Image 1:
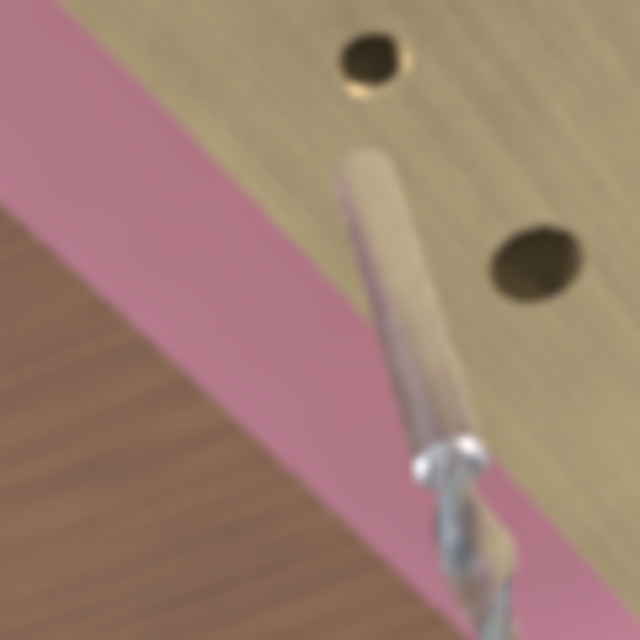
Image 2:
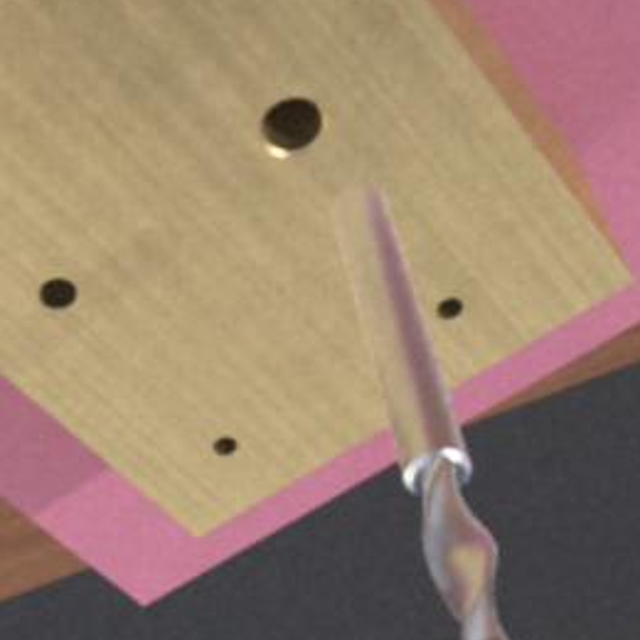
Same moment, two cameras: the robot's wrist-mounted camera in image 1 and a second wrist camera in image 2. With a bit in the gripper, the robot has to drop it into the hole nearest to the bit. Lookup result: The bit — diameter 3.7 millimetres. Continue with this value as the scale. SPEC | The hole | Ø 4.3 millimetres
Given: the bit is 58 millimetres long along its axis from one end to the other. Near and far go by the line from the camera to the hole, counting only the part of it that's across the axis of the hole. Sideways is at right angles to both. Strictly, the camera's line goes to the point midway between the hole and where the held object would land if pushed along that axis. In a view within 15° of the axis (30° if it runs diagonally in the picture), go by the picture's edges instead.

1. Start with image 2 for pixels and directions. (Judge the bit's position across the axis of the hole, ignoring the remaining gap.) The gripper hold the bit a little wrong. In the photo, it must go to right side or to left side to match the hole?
Left side

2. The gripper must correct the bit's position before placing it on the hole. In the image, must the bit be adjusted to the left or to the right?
To the left
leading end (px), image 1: [361, 169]
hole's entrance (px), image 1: [372, 63]
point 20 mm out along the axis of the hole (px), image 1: [439, 251]
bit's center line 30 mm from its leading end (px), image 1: [470, 531]
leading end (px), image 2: [358, 205]
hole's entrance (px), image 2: [293, 127]
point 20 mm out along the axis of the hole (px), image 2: [339, 303]
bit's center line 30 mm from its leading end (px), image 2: [455, 532]
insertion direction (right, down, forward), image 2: [-0.05, -0.73, 0.68]
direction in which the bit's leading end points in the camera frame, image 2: [-0.05, -0.73, 0.68]
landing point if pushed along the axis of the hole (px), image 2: [332, 116]
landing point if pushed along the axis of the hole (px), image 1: [330, 74]
